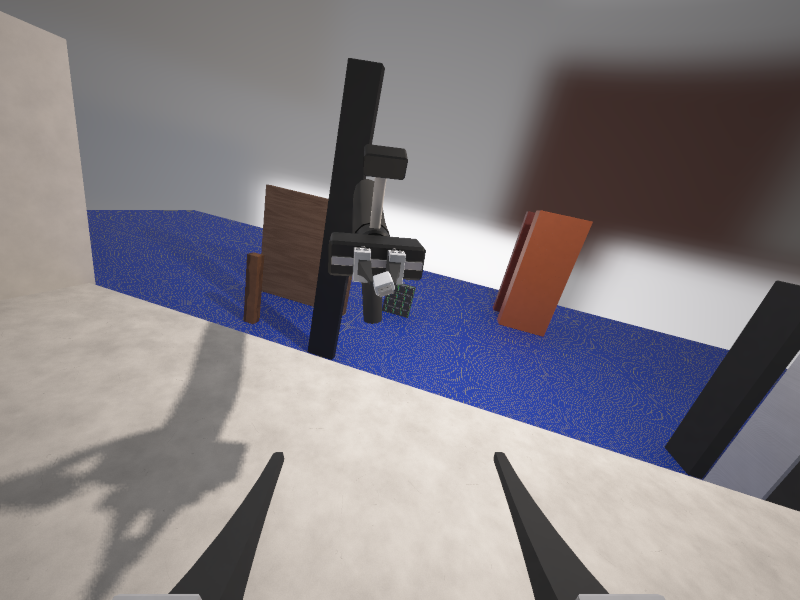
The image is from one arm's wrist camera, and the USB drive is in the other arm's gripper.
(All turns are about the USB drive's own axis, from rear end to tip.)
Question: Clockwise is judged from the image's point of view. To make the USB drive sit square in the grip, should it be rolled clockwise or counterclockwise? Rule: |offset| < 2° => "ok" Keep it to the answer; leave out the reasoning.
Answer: Clockwise

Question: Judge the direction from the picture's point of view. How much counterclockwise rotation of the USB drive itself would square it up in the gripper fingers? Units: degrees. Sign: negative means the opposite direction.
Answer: -23

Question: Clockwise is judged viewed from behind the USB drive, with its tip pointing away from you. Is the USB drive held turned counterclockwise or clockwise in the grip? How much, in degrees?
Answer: Clockwise, 23°

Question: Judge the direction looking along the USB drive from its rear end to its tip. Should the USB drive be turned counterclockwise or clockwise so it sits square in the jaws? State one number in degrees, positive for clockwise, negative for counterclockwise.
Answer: -23
